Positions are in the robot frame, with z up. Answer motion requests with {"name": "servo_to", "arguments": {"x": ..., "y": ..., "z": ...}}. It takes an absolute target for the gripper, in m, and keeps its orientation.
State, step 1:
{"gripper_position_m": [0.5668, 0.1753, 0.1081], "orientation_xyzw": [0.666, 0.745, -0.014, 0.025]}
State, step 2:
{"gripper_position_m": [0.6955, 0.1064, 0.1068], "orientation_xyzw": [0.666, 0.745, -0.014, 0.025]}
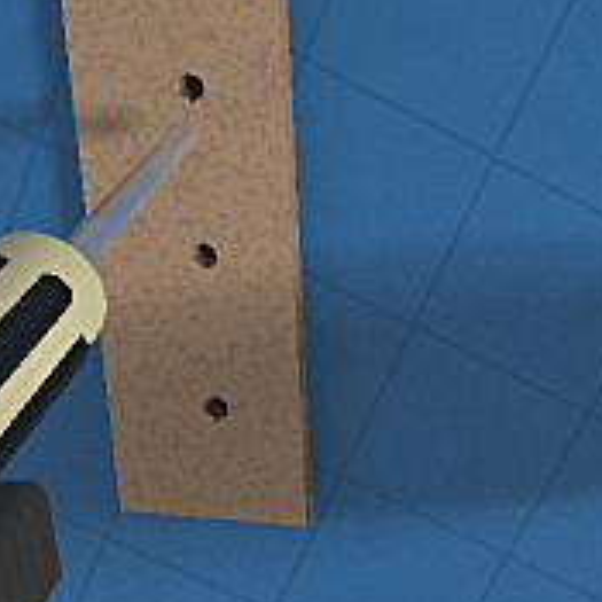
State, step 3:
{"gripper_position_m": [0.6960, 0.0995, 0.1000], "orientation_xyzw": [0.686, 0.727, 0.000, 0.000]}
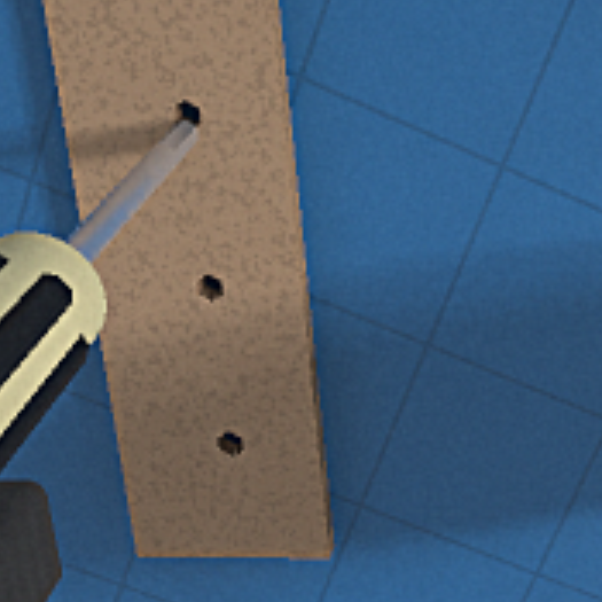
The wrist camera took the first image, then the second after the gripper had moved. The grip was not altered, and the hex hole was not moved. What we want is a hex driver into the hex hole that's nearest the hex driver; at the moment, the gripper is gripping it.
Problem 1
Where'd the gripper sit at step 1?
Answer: [0.5668, 0.1753, 0.1081]
